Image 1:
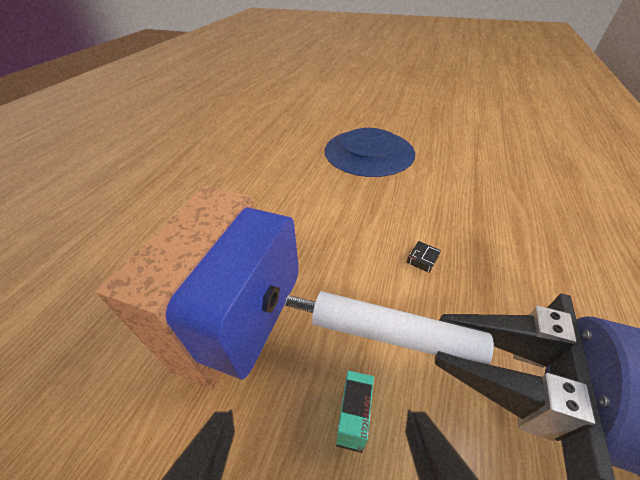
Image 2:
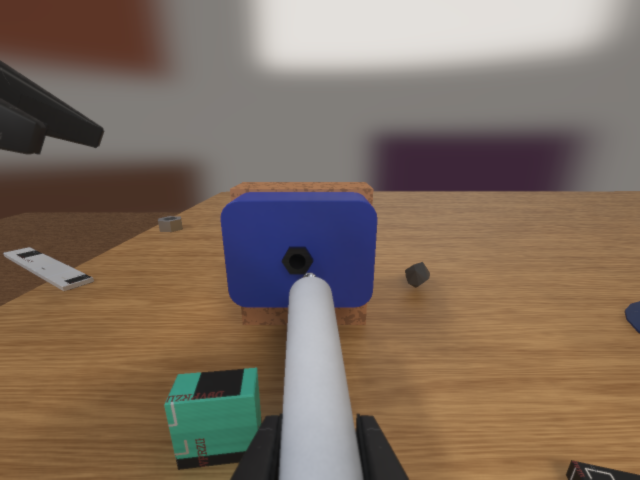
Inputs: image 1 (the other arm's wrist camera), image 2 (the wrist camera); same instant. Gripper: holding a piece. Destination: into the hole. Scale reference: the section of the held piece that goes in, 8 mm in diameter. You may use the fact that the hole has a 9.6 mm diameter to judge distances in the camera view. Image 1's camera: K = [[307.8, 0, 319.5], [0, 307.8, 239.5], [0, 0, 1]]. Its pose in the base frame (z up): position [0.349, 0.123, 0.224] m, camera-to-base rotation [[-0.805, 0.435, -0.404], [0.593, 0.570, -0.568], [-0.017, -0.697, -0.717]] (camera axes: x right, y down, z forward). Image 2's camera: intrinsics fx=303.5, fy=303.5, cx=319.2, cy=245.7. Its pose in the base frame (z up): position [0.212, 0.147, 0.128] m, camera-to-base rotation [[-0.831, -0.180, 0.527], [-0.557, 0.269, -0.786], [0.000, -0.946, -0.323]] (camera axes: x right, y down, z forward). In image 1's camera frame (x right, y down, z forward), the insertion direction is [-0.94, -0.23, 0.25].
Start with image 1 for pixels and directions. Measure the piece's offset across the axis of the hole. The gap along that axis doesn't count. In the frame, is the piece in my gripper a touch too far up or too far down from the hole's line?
up
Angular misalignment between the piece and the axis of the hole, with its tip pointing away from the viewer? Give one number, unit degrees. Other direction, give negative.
-1
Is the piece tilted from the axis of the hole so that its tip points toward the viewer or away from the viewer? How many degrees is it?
1° toward
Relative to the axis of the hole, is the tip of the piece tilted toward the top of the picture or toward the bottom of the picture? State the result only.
Down
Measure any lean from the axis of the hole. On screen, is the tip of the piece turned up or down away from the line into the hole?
down
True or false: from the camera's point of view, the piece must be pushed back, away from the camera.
False
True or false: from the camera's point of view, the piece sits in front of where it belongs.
False
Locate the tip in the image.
(287, 300)
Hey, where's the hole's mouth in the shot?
(273, 299)
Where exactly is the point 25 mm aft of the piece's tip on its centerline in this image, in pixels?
(324, 309)
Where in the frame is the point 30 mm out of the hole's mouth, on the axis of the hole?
(319, 314)
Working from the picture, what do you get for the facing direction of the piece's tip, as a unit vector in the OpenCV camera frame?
[-0.96, -0.19, 0.21]
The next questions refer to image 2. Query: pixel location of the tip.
(309, 278)
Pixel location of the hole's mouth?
(297, 261)
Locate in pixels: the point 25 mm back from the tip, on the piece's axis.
(310, 300)
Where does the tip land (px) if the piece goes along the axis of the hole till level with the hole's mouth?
(309, 275)
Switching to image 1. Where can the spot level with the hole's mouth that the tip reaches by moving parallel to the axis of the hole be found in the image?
(280, 298)
